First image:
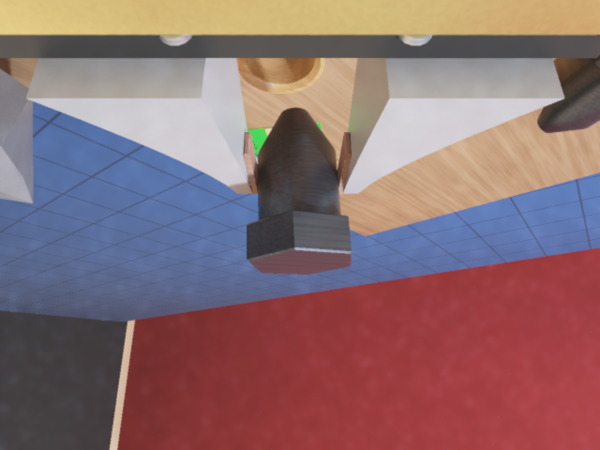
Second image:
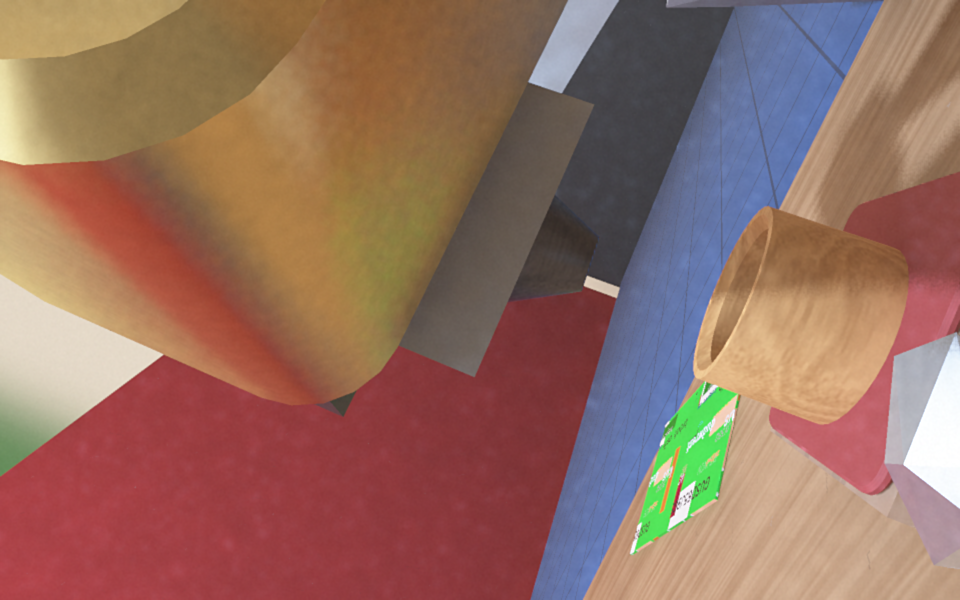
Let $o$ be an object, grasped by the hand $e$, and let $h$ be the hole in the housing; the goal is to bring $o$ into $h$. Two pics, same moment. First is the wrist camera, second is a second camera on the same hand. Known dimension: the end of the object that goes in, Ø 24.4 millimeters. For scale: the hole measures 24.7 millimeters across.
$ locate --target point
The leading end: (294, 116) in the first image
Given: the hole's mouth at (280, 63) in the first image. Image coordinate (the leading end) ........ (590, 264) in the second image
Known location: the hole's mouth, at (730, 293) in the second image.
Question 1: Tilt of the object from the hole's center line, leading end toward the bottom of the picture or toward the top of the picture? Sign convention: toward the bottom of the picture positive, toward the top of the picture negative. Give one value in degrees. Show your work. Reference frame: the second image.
Leading end at (590, 264)
10 mm back along its center line: (534, 247)
If it were straight, that would be at (535, 244)
The difference has a component of 2.7 px toward the bottom of the picture
At about 5.79 px/mm, that's 2.7 / 5.79 = 0.5 mm
Its back end leans asin(0.5 / 10) = 3° that way, so its leading end points toward the top of the picture
So: -3
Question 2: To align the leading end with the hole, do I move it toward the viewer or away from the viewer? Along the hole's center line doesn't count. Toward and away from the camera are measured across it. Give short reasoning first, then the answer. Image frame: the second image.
The second image: leading end at (590, 264), hole at (730, 293)
The first image: leading end at (294, 116), hole at (280, 63)
Let g be the gap along the axis, d the offset away from the second image's camera, and s the offset downward in the second image
s ≈ 3.3 mm
In the second image it looks 22.7 mm out along the axis: 0.98 g + 0.19 d = 22.7
In the first image it looks 15.7 mm out along the axis: 0.73 g + 0.63 d + 0.29 s = 15.7
Solving: g = 24.0 mm, d = -4.4 mm
So: Away
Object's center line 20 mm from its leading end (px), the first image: (297, 172)
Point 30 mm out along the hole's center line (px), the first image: (279, 136)
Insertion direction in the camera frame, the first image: [-0.01, -0.93, 0.36]
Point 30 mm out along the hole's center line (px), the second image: (564, 234)
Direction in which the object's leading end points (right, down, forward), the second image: [0.94, 0.31, -0.17]
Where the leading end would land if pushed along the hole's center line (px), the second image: (727, 313)
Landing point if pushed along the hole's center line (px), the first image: (294, 59)
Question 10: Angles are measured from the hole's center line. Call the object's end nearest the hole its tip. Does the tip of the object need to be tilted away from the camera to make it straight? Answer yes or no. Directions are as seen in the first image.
yes
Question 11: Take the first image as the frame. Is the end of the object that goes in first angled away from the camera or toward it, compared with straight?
toward
